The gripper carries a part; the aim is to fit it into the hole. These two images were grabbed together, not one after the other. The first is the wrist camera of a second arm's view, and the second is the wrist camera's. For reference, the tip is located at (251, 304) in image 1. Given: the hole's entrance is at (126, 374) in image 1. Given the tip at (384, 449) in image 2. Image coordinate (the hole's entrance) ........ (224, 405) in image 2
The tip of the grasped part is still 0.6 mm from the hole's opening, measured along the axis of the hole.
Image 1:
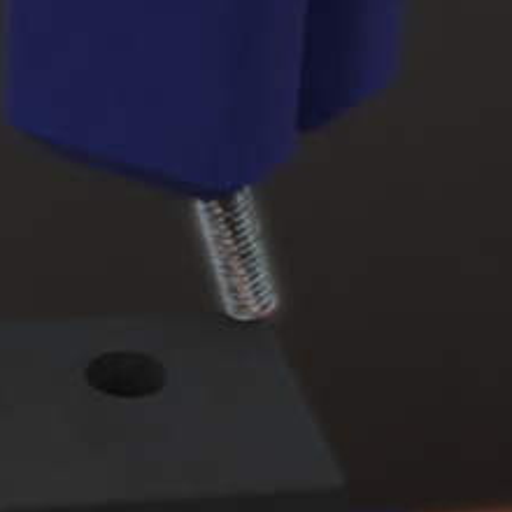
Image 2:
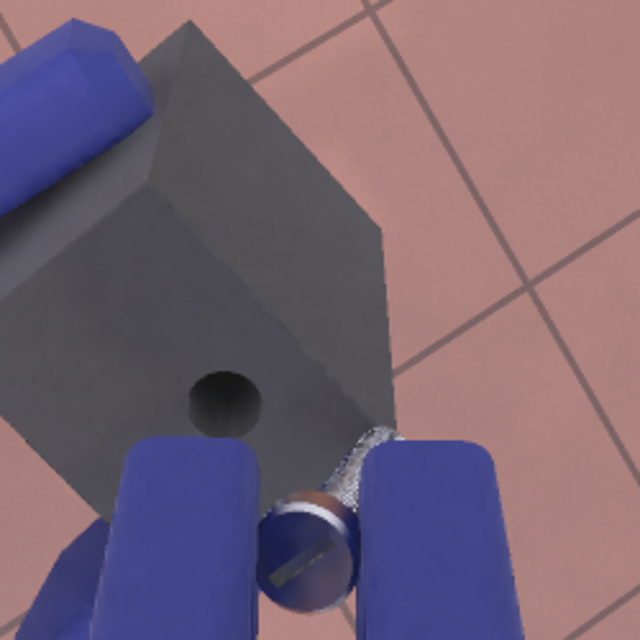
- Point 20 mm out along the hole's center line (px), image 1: (144, 16)
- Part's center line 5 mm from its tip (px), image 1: (232, 233)
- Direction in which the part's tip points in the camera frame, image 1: [0.26, 0.84, 0.48]
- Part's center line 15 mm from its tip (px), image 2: (318, 538)
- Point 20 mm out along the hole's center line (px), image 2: (202, 601)
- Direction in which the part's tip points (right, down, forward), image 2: [0.24, -0.06, 0.97]
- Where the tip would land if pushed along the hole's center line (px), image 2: (383, 444)
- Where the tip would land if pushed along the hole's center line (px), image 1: (250, 313)
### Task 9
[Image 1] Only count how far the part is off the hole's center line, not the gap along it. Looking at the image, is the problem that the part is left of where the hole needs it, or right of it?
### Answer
It's right of it.
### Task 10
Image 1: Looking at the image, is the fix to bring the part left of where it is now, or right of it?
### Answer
The fix is to bring it left.
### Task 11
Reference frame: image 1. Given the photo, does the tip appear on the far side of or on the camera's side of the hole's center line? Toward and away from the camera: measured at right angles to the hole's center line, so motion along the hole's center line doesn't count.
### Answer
Far side
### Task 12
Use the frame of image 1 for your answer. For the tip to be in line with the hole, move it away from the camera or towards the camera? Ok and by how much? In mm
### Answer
Towards, 7 mm
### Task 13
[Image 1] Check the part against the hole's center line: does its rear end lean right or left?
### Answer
Left
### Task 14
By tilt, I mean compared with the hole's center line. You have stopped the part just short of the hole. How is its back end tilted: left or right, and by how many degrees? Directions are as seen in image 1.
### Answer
Left, 16°
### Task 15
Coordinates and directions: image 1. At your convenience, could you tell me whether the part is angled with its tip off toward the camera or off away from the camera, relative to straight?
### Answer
Away
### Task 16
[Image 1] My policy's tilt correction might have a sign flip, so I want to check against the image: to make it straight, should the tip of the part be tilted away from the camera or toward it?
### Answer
The tip should be tilted toward the camera.
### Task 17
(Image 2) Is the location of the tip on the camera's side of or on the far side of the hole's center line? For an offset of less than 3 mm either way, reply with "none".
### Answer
none
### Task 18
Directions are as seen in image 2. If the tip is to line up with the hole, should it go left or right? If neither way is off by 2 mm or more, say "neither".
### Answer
Left
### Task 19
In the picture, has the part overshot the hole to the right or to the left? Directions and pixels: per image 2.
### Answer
It has overshot to the right.
